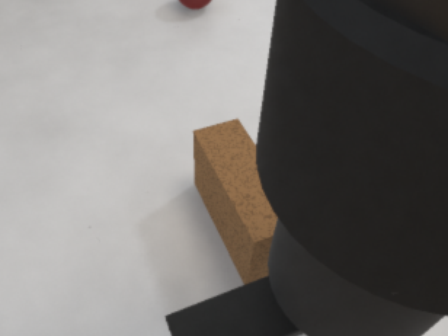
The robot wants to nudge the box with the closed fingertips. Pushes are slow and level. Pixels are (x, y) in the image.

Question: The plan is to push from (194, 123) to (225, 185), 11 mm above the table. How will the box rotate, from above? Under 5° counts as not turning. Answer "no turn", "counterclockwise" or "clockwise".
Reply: no turn
